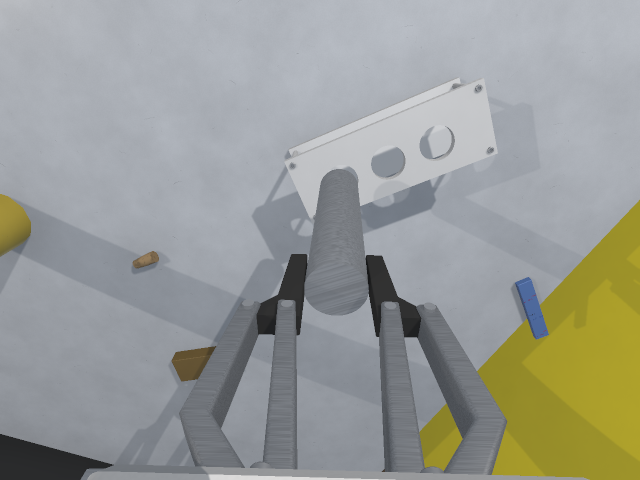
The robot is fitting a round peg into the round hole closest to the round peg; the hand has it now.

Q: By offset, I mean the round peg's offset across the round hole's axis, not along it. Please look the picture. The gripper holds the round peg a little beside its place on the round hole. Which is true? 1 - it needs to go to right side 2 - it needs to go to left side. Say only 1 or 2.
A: 1

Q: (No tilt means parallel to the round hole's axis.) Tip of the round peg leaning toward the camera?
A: Yes

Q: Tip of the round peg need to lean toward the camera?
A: No

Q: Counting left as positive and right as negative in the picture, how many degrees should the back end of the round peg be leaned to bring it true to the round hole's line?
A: -4.8°

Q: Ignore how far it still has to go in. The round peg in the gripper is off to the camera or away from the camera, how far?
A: To the camera, 8 mm.

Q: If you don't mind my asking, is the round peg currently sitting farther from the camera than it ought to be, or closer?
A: closer
